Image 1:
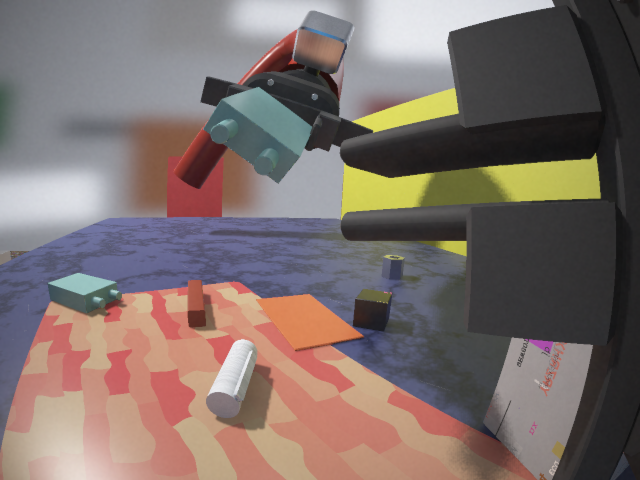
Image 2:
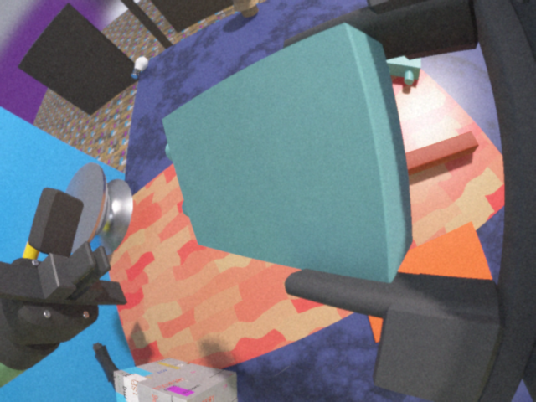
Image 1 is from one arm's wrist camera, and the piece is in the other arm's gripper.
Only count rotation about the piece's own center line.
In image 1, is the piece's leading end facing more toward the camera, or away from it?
Toward
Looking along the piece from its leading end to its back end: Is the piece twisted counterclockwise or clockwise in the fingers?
Clockwise
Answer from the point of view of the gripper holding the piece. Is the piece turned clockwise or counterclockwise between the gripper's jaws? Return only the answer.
Counterclockwise
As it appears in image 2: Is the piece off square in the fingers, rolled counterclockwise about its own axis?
Yes
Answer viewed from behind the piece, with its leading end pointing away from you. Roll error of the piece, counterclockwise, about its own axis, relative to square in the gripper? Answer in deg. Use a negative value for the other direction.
19
